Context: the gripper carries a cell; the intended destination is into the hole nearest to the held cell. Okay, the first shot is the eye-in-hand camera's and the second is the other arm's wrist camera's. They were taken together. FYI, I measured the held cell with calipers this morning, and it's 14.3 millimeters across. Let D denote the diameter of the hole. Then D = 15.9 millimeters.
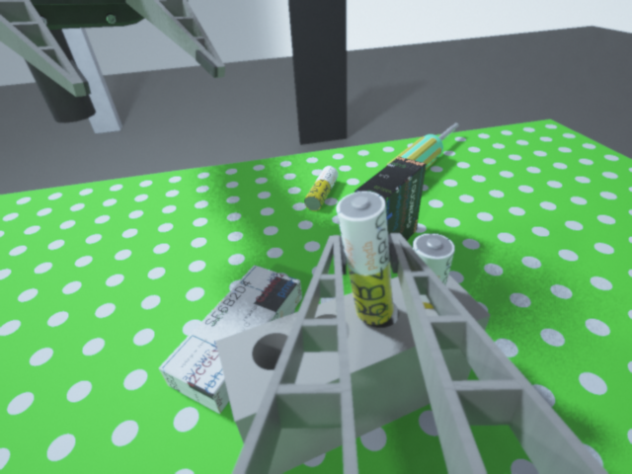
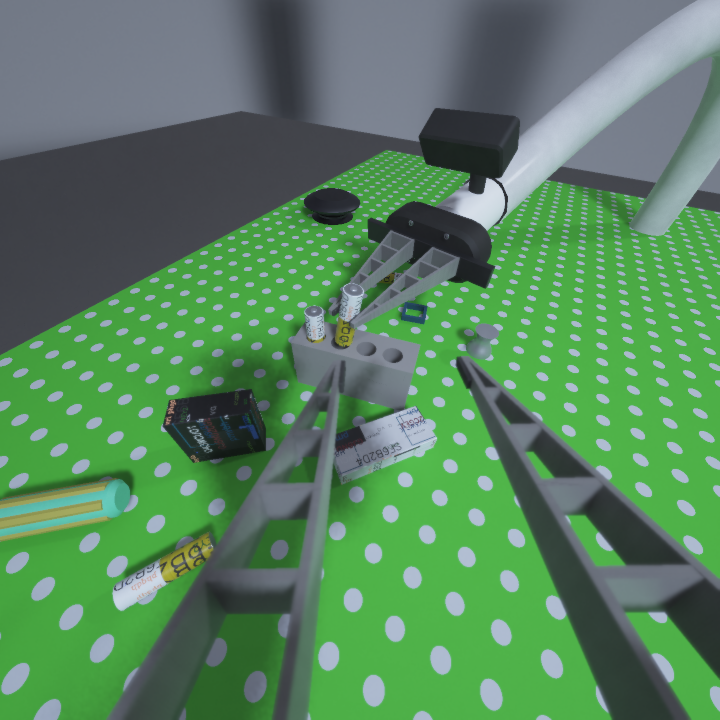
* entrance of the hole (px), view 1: (378, 311)
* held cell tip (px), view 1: (374, 309)
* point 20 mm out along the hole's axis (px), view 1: (381, 274)
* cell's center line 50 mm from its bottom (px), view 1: (360, 204)
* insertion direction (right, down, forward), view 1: [0.05, 0.79, 0.61]
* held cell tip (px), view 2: (343, 340)
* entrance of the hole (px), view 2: (340, 342)
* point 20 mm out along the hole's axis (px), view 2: (340, 323)
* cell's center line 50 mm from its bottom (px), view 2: (353, 289)
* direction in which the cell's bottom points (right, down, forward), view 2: [-0.17, 0.63, 0.76]
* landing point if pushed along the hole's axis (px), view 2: (343, 342)
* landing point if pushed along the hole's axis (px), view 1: (374, 314)
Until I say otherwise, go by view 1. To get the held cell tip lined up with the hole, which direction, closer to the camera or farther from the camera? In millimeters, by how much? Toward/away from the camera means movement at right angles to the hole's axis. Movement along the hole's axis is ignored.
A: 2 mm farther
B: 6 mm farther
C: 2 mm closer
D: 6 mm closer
A
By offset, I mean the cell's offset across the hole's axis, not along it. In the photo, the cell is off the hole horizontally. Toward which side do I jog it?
The right side
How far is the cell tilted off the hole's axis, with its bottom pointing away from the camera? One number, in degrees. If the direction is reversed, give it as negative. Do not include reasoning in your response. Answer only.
4
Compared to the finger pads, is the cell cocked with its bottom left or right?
right
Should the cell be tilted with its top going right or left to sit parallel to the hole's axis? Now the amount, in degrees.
right, 7°
